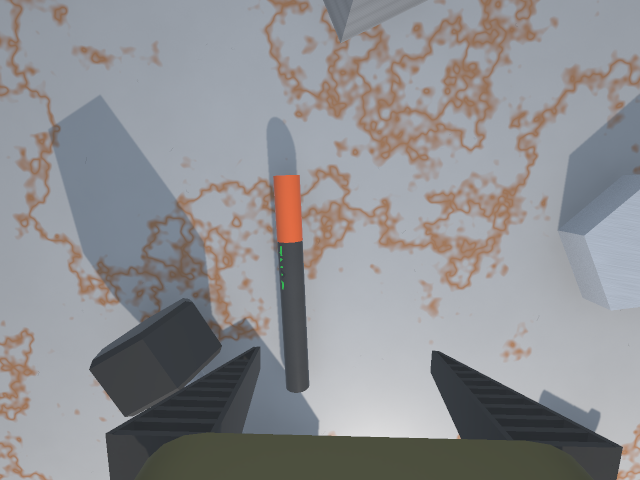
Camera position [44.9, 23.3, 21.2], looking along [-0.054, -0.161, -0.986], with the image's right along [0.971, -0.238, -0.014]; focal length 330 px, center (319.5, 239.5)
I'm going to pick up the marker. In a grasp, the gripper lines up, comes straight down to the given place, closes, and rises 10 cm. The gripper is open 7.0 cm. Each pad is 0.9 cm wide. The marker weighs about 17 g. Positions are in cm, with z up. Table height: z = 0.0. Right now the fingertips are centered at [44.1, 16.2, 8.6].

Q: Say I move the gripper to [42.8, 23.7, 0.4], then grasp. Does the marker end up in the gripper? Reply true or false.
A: true

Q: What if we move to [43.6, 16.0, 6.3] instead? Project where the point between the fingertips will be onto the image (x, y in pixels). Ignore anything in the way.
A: [332, 338]

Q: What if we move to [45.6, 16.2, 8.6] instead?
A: [381, 351]

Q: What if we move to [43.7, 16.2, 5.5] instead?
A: [334, 328]

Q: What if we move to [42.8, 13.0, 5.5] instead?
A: [332, 387]

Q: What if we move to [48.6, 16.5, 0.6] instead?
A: [405, 273]

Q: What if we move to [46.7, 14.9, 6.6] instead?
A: [403, 349]

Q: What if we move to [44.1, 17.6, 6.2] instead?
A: [335, 305]
